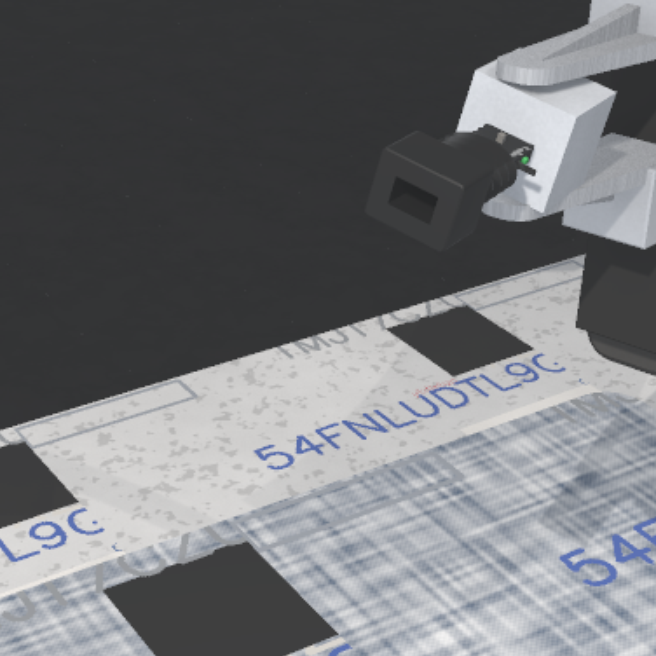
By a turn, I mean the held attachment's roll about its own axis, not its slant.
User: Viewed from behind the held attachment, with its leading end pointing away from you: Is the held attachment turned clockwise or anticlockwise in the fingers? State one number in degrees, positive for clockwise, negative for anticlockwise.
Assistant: -13
